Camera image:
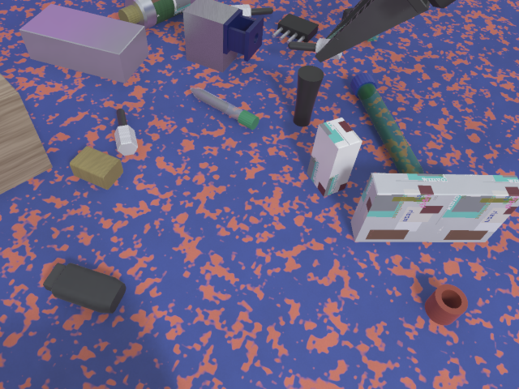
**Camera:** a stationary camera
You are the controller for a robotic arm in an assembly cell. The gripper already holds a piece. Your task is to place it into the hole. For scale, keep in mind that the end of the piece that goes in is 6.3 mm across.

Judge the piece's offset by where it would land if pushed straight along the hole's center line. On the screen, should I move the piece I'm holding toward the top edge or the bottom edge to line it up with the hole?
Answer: bottom

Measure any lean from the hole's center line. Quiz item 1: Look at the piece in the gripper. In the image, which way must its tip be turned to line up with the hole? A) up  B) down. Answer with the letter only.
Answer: A

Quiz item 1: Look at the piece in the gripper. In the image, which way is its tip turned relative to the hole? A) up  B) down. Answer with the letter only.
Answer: B

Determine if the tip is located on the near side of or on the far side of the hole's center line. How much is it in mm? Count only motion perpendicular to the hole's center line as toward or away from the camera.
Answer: Hard to tell from this view: somewhere between 5.0 mm to the near side and 6.0 mm to the far side. I'd look again from closer, or from another side.
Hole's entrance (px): (256,38)
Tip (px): (288,45)
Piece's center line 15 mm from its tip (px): (306,46)
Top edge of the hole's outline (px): (257,33)
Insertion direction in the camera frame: [-0.91, -0.37, 0.21]
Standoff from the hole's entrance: 28.3 mm
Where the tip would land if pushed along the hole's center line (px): (256,34)
